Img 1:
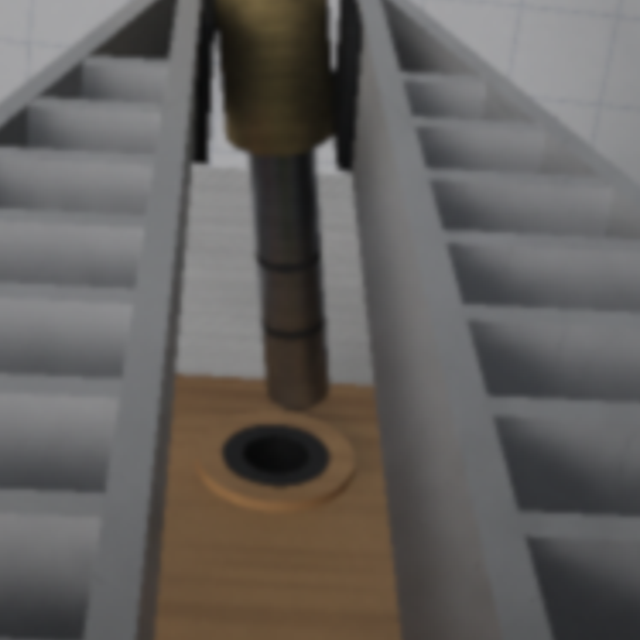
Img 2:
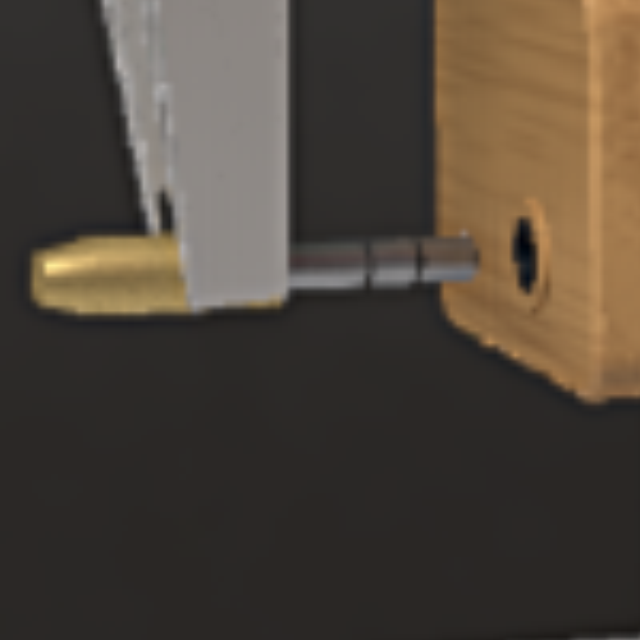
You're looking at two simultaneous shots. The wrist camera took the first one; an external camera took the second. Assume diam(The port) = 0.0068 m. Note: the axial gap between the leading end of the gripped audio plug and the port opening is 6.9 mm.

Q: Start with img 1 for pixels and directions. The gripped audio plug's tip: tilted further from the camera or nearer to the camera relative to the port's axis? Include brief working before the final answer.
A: If it were straight, the gripped audio plug would be seen about 57° from end-on
It's seen about 55° from end-on
Its back end leans 57 - 55 = 2° nearer to the camera, so its tip points further from the camera
Answer: further

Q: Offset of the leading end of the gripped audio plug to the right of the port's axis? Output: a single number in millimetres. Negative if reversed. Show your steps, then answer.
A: Tip at [298, 398], port at [275, 454]
Gap along the axis ≈ 6.9 mm
Pushed straight in, it lands at [294, 455]
Its miss has a component of 18.7 px to the right
Scale that way ≈ 9.85 px/mm
Offset = 18.7 / 9.85 = 1.9 mm
Answer: 1.9

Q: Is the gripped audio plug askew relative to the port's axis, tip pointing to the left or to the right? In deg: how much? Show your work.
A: Tip at [298, 398]
30 mm back along its center line: [280, 130]
If it were straight, that would be at [318, 125]
The difference has a component of 37.9 px to the left
At about 10.78 px/mm, that's 37.9 / 10.78 = 3.5 mm
Its back end leans asin(3.5 / 30) = 7° that way, so its tip points to the right
Answer: right, 7°
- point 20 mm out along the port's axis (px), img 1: [287, 283]
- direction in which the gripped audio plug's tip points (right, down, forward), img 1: [0.06, 0.89, 0.46]
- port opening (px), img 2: [525, 255]
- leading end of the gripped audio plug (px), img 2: [474, 257]
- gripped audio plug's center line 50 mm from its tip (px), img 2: [132, 274]
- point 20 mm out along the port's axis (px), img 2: [388, 265]
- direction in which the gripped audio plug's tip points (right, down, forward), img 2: [0.91, -0.07, 0.42]
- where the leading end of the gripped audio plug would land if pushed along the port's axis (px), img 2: [521, 254]

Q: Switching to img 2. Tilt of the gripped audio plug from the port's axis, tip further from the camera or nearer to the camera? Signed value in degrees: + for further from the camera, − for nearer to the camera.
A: 7

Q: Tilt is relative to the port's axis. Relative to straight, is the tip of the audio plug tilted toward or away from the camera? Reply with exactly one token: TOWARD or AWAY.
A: AWAY
